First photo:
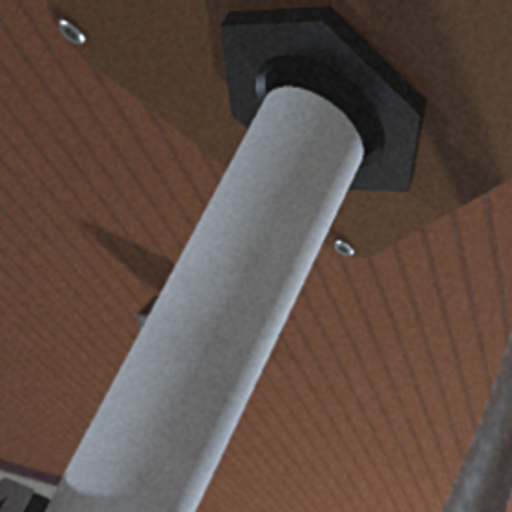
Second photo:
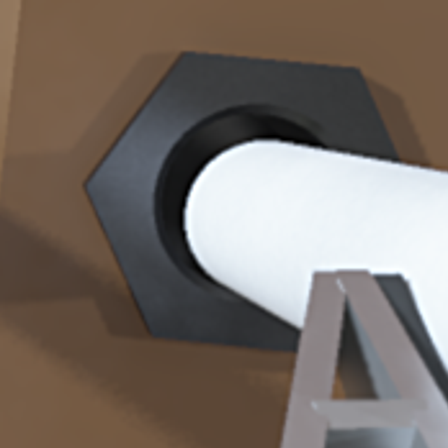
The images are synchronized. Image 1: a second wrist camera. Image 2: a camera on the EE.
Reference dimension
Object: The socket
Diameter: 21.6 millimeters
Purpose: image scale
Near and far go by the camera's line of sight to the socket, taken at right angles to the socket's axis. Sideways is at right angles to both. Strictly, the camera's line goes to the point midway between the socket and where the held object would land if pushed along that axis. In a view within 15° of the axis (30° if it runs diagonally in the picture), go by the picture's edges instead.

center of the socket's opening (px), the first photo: (321, 115)
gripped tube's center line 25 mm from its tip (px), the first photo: (255, 246)
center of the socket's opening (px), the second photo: (255, 203)
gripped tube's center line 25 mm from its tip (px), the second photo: (324, 240)
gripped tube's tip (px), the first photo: (313, 132)
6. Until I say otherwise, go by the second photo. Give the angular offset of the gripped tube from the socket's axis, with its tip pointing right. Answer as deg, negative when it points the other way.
0
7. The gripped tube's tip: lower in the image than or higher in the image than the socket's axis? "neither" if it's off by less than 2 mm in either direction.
neither
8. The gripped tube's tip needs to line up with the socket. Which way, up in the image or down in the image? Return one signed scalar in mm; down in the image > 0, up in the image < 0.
-1
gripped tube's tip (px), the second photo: (265, 218)
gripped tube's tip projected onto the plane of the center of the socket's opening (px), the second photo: (255, 215)
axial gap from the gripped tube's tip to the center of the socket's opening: 5 mm
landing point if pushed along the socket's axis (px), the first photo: (323, 111)
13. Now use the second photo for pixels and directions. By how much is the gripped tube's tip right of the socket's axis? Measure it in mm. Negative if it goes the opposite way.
0
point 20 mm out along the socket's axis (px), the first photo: (276, 203)
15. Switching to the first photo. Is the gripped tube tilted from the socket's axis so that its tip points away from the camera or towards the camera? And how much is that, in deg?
0°
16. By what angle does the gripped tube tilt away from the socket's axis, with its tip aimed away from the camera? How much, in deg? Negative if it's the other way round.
0
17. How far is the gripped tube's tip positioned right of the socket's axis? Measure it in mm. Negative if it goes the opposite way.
0
